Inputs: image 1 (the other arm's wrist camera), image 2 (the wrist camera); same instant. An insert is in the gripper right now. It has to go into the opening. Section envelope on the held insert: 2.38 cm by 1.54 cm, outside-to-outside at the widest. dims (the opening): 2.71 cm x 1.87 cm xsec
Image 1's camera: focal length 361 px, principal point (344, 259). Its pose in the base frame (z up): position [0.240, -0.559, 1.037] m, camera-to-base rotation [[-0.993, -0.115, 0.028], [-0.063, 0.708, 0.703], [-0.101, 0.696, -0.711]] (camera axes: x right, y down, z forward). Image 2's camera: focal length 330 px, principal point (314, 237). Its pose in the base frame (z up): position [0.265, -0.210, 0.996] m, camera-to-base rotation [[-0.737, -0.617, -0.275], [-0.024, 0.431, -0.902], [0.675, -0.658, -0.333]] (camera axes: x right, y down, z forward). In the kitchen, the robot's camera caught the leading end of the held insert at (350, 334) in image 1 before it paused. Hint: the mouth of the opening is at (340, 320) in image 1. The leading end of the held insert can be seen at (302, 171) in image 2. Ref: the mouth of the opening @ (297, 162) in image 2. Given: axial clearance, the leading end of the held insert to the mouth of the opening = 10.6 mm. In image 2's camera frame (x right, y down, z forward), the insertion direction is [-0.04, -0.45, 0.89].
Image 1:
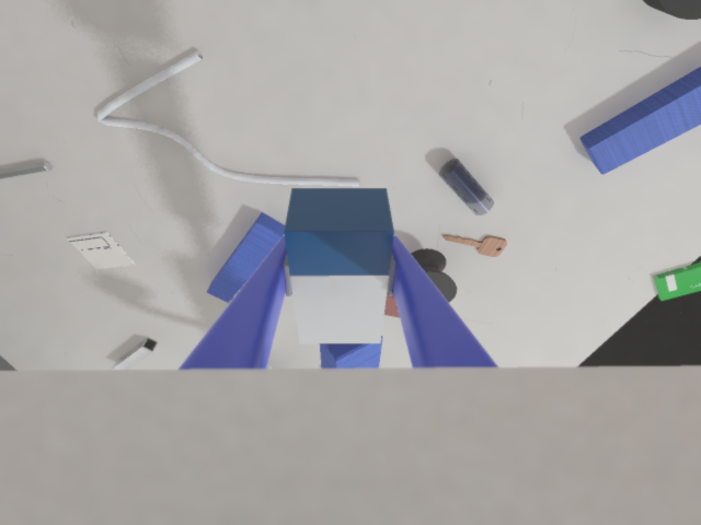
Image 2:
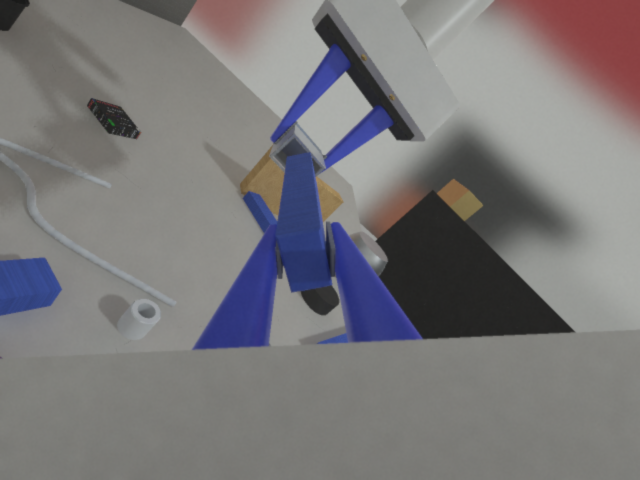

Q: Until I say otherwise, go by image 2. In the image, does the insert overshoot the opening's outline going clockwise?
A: Yes.
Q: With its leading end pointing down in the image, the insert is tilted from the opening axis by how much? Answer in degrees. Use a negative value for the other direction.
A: 0.1
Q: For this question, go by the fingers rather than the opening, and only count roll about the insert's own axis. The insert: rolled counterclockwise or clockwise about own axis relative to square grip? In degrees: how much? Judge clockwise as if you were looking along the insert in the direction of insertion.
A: Counterclockwise, 9.8°
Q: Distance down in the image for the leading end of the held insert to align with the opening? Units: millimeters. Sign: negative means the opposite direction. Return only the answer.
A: -3.6
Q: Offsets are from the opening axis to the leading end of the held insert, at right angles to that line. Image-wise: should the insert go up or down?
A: Up
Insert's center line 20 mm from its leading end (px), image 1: (350, 359)
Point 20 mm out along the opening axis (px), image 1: (340, 347)
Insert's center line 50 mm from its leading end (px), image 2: (303, 197)
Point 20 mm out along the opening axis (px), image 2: (297, 170)
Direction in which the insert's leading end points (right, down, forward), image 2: [-0.04, -0.45, 0.89]
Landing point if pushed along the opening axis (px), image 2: (302, 167)
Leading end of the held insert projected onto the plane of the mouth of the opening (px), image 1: (351, 320)
